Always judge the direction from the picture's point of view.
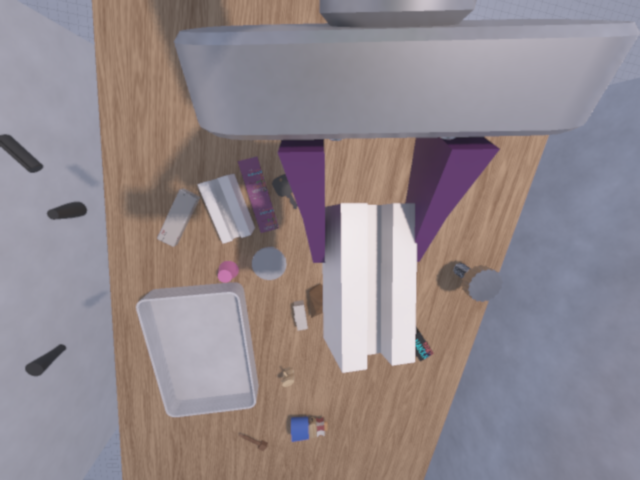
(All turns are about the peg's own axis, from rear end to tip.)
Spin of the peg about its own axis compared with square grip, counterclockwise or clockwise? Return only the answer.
counterclockwise
